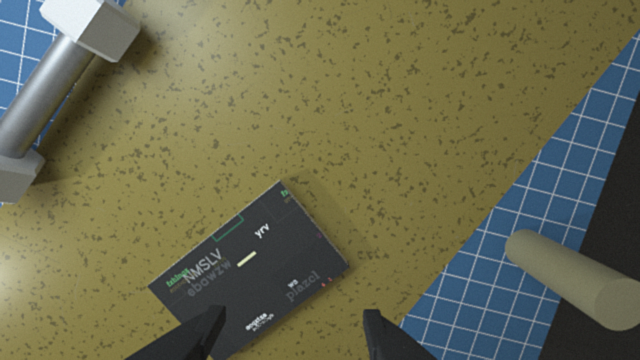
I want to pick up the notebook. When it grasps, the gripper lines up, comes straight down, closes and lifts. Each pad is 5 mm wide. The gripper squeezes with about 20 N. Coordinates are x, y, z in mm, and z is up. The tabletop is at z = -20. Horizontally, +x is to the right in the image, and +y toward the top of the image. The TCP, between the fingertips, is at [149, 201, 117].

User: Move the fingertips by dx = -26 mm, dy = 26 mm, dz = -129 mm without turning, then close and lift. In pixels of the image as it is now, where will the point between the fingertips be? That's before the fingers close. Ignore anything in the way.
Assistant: [273, 200]

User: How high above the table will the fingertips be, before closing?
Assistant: 8 mm

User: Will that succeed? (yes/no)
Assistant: no

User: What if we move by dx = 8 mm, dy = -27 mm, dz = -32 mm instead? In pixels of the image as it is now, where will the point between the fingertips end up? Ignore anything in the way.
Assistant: [313, 330]

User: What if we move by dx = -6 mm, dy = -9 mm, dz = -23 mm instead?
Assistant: [285, 309]

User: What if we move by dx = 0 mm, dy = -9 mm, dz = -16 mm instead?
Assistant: [297, 315]

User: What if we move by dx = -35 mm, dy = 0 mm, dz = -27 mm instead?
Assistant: [230, 287]
